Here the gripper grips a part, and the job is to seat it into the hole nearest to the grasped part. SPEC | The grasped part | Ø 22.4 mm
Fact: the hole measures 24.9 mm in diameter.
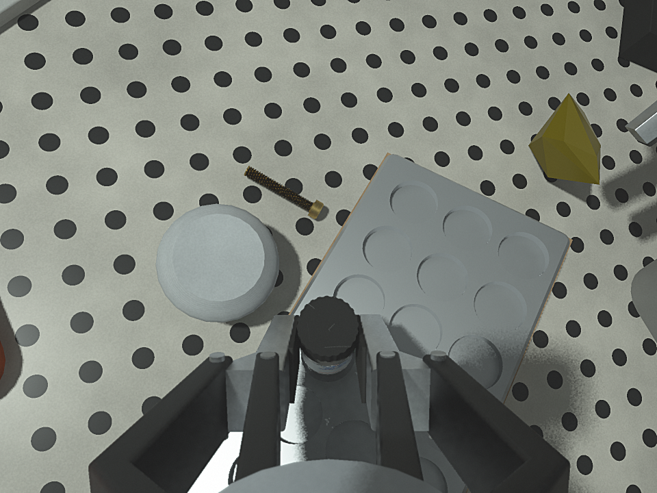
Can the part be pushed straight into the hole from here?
Yes. It's lined up and straight, so guide it straight in.
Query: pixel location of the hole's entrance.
[328, 353]
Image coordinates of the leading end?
[327, 348]
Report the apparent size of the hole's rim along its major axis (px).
55 px
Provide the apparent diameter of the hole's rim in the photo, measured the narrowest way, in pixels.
54 px
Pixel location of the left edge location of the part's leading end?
[305, 348]
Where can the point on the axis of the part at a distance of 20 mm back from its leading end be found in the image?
[327, 339]
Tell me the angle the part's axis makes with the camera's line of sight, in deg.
10.1 deg
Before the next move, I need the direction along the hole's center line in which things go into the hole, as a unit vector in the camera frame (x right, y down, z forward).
[0.01, 0.37, 0.93]
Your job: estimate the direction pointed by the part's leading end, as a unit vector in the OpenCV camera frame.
[0.00, 0.37, 0.93]
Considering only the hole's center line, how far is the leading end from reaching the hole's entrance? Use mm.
Hard to tell from nearly end-on: roughly 0 to 22 mm. A look from the side would settle it.
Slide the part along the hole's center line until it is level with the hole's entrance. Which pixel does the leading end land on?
[327, 354]
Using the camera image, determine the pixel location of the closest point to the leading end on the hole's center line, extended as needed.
[328, 347]
